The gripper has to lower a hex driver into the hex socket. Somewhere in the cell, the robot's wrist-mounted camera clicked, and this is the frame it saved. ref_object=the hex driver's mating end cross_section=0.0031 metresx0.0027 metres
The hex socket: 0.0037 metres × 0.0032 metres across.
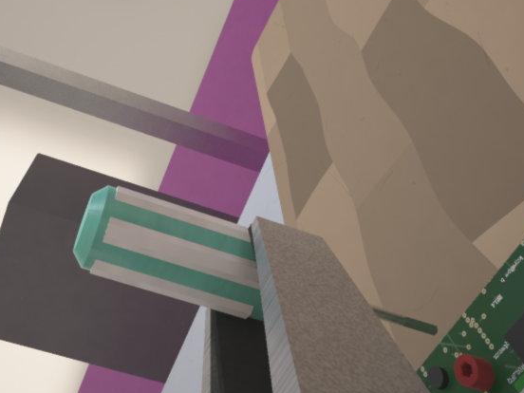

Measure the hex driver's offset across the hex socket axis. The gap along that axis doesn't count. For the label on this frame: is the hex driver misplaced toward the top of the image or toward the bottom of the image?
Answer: Top

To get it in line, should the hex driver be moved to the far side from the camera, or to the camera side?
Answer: To the camera side, 8.7 mm.

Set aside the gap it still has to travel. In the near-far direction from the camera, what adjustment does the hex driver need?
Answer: Move it nearer the camera.

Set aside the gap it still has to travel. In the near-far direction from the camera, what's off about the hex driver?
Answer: It's too far from the camera.
